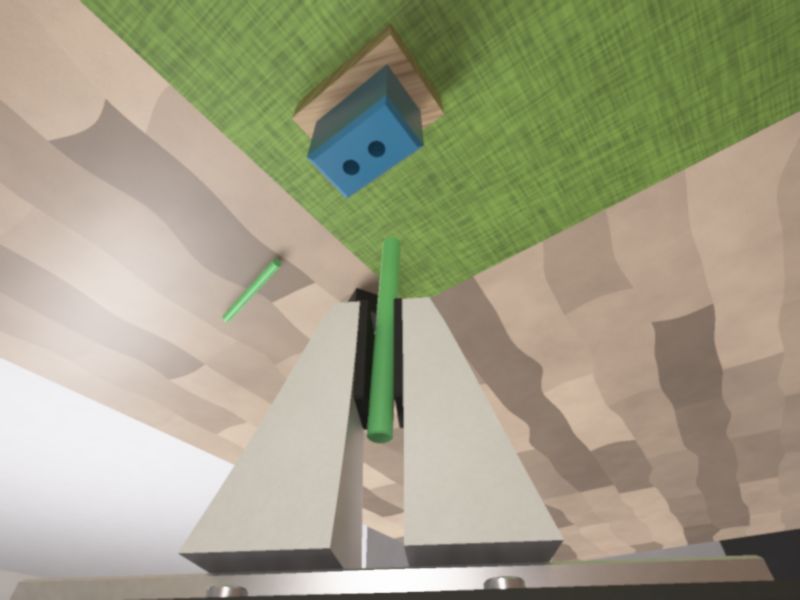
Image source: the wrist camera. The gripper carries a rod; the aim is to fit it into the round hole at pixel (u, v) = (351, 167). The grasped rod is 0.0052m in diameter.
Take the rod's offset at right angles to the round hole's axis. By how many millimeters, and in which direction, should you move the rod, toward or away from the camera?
1.7 mm toward the camera
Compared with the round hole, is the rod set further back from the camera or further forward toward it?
Further back
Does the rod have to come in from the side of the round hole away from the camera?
Yes
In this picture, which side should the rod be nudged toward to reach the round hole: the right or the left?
It should be nudged toward the left.
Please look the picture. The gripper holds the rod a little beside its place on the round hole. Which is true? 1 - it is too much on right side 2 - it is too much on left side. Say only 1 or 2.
1
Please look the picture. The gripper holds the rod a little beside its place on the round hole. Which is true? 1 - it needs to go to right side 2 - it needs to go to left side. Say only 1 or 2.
2
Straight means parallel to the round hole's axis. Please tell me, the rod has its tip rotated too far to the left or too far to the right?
Too far to the right.
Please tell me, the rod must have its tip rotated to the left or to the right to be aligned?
To the left.
